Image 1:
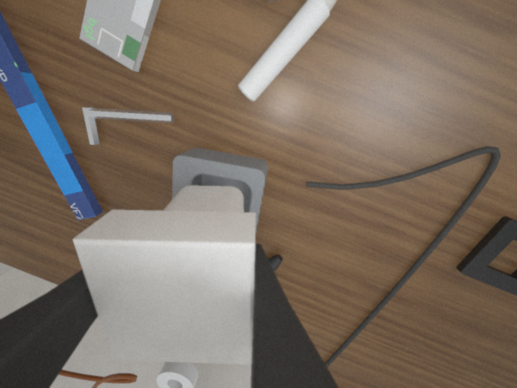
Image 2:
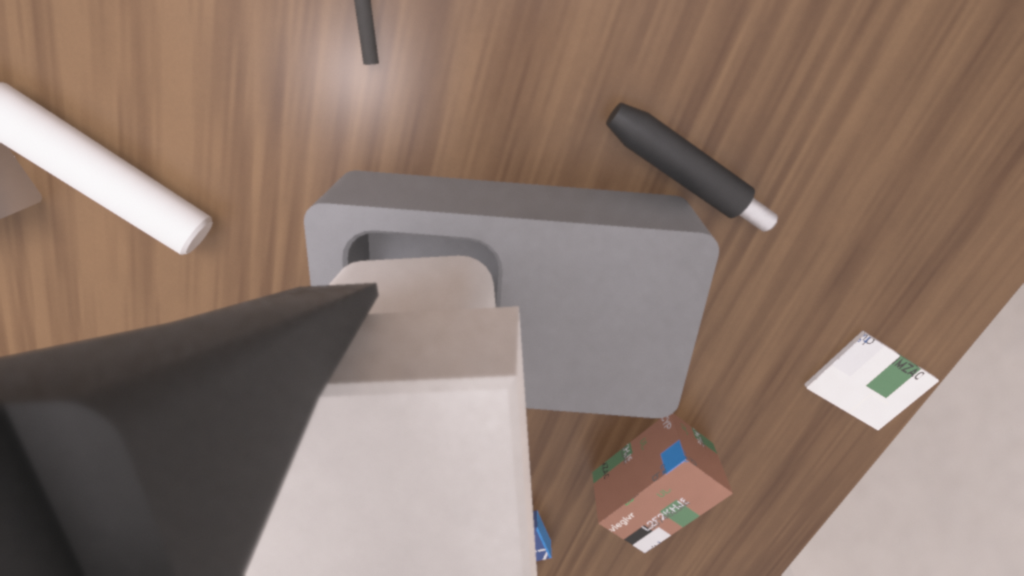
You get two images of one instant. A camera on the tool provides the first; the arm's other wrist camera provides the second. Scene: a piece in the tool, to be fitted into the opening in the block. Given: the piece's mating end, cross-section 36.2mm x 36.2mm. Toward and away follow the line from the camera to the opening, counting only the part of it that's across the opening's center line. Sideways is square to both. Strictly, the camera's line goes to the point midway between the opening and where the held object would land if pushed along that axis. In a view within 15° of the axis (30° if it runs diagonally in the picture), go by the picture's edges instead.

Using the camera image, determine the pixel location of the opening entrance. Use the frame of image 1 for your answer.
(218, 206)

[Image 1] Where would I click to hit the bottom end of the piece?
(212, 214)

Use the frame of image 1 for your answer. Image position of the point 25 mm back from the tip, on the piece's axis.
(202, 238)

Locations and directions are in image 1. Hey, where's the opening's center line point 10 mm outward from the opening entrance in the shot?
(214, 213)

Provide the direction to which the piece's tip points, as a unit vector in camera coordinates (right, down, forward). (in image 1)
[0.03, -0.38, 0.93]

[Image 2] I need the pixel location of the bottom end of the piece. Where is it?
(421, 329)

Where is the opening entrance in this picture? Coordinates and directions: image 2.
(422, 305)

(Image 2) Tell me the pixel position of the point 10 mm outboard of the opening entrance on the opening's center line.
(415, 326)

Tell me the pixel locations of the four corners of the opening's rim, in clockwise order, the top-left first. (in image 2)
(344, 231), (500, 244), (491, 371), (353, 360)

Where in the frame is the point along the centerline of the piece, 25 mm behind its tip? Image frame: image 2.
(398, 386)

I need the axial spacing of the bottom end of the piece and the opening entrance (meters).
0.0093

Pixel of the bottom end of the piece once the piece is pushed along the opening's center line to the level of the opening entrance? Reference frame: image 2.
(427, 309)

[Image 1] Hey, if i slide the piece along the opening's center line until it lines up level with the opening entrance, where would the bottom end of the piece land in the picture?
(217, 207)

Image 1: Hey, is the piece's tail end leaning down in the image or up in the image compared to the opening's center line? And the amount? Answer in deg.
1° down

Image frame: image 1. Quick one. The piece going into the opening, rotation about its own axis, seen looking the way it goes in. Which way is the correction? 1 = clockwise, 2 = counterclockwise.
1

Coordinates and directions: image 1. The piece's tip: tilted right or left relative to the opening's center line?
Left

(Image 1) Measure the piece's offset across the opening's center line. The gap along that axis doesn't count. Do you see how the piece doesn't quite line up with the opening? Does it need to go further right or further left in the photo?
It needs to go further right.

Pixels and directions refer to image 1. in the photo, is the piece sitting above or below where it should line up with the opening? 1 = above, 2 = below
2

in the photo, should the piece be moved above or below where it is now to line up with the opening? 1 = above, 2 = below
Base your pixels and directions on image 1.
1
